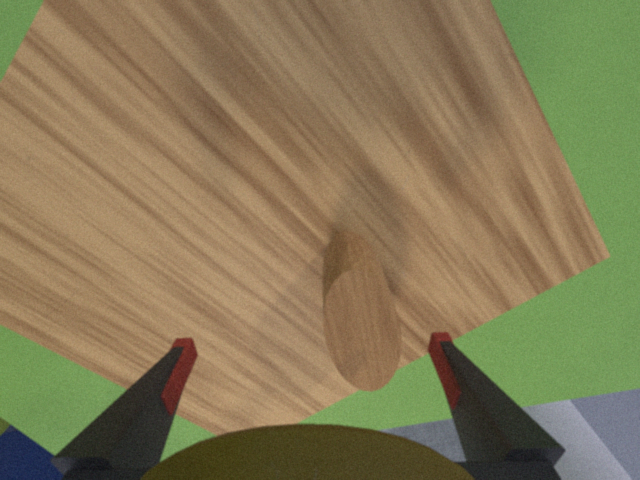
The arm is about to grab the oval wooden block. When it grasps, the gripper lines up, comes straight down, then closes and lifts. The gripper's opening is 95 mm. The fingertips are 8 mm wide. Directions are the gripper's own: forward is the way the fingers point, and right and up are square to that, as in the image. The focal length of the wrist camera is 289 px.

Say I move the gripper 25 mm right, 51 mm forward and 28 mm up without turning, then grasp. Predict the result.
It slips out as the fingers close.

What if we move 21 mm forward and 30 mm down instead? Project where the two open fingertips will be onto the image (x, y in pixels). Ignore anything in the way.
[224, 353] and [405, 349]

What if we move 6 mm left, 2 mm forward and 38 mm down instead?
[202, 398] and [401, 394]

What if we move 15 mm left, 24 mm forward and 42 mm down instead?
[202, 365] and [375, 362]

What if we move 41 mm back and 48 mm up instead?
[67, 346] and [535, 336]
